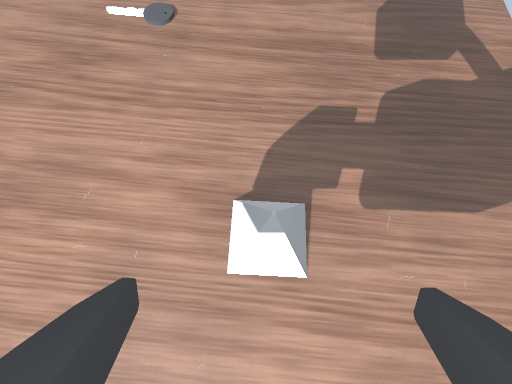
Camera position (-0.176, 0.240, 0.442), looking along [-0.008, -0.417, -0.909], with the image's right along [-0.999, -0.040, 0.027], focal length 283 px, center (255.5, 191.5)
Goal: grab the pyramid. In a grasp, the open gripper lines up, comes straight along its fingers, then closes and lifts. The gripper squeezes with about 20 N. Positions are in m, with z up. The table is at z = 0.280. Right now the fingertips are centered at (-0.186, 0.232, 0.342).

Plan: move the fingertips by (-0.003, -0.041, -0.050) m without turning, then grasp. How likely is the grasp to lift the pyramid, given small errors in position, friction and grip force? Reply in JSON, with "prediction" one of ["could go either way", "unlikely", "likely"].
{"prediction": "could go either way"}

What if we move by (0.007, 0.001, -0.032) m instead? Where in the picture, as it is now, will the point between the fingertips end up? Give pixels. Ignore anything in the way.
(255, 304)

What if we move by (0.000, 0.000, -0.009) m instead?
(275, 298)

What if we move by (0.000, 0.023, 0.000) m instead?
(277, 376)

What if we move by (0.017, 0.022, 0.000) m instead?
(221, 368)
